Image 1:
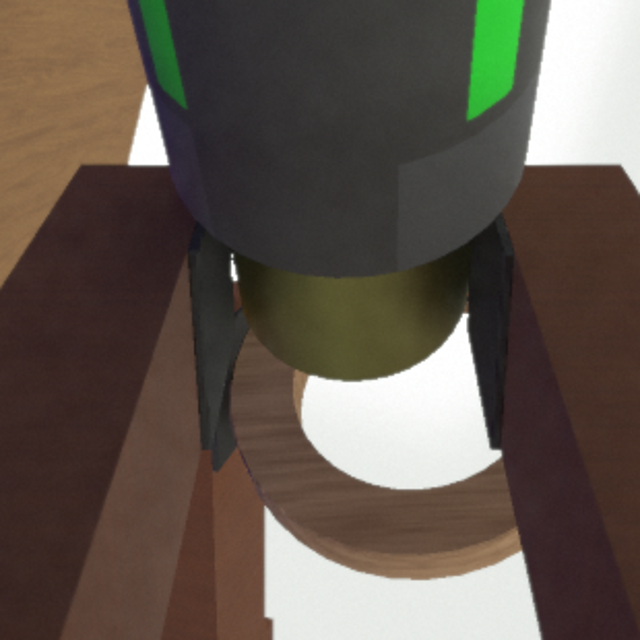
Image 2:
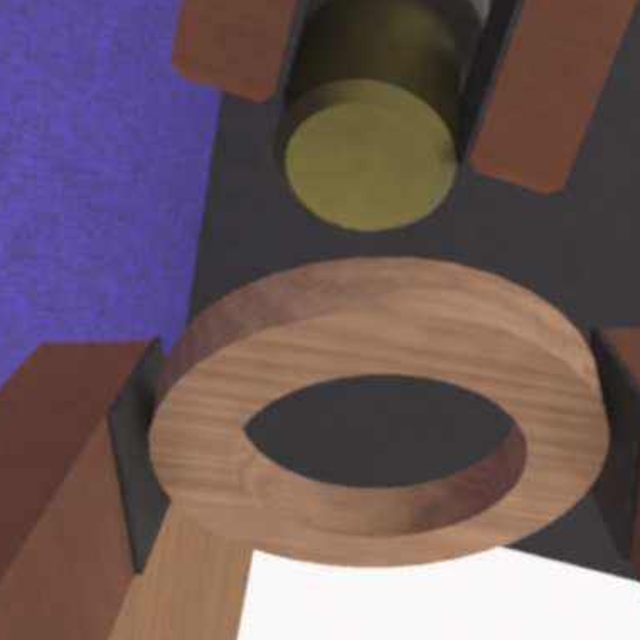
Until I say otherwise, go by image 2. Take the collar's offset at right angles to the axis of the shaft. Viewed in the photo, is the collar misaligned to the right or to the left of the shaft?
Right
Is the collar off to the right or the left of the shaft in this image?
The right
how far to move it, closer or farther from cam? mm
closer, 9.2 mm
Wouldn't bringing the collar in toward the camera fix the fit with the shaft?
Yes
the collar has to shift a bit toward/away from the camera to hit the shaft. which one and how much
toward, 9.2 mm
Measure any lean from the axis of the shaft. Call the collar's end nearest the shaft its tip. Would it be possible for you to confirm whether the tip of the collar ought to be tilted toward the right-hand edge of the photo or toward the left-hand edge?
It ought to be tilted toward the right-hand edge.
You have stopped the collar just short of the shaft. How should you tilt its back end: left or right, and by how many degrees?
Left, 6°
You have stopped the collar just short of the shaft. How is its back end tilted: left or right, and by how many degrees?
Right, 6°
